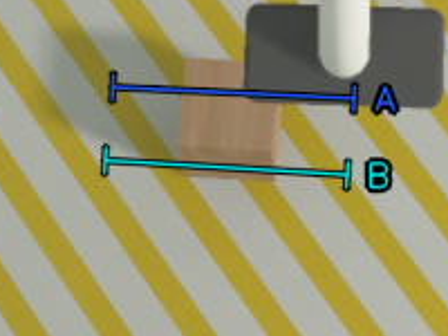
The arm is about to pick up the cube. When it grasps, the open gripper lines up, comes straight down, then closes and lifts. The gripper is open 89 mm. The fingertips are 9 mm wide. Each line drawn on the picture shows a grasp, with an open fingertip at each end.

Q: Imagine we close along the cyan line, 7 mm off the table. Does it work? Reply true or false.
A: true
